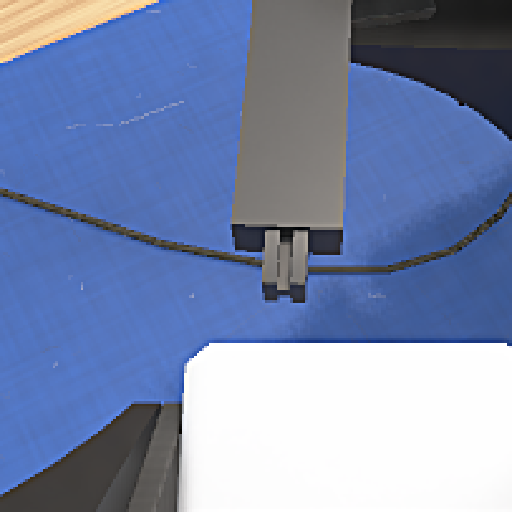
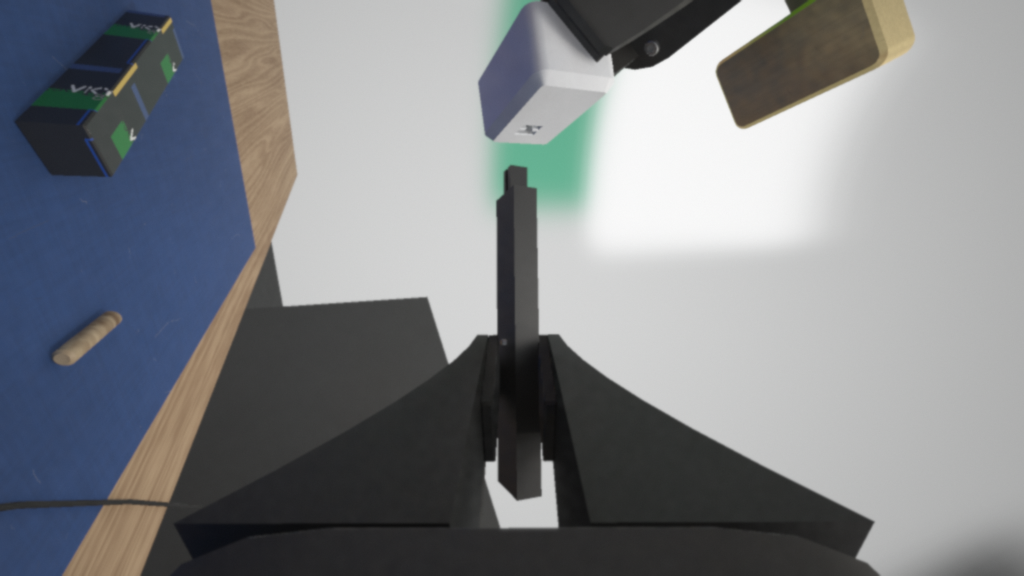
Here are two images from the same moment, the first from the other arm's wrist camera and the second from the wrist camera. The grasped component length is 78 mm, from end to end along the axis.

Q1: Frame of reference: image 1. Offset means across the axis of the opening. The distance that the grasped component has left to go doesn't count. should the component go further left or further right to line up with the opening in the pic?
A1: further right
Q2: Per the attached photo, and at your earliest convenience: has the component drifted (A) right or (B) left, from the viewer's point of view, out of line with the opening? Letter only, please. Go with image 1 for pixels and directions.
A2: B
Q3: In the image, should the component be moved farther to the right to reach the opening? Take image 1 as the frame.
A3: Yes
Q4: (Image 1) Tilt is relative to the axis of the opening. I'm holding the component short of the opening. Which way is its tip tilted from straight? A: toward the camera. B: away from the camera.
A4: A
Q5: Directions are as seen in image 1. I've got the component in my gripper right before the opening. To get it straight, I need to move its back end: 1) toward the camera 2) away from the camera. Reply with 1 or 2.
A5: 1
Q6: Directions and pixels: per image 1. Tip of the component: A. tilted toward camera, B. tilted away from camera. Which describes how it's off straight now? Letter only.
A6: A
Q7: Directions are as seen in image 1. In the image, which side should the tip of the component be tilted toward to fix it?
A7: Right
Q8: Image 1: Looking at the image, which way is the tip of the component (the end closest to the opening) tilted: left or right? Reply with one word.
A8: left
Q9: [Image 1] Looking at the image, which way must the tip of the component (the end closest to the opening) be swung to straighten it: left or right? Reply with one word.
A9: right
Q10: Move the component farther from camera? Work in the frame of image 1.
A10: No
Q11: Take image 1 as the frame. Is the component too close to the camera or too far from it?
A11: Too far
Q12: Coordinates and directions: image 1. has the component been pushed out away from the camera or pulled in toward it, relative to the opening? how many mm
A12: pushed out away from the camera, 4.3 mm
